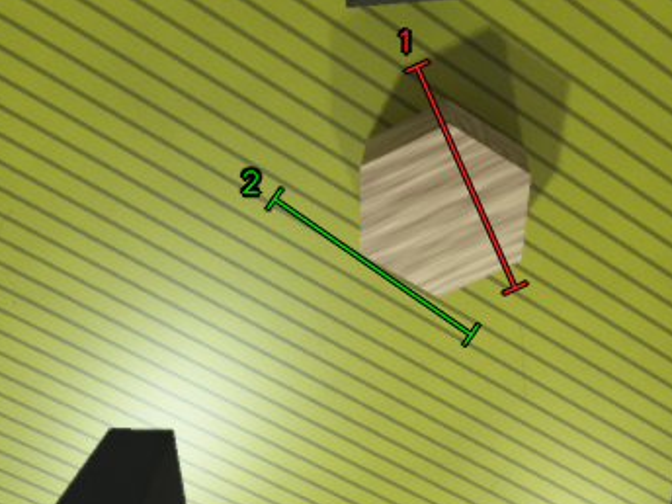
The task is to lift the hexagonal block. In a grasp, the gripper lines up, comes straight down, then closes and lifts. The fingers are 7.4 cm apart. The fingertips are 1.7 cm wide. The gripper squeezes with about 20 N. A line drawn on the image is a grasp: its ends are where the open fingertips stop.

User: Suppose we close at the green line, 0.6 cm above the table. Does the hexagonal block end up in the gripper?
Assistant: No
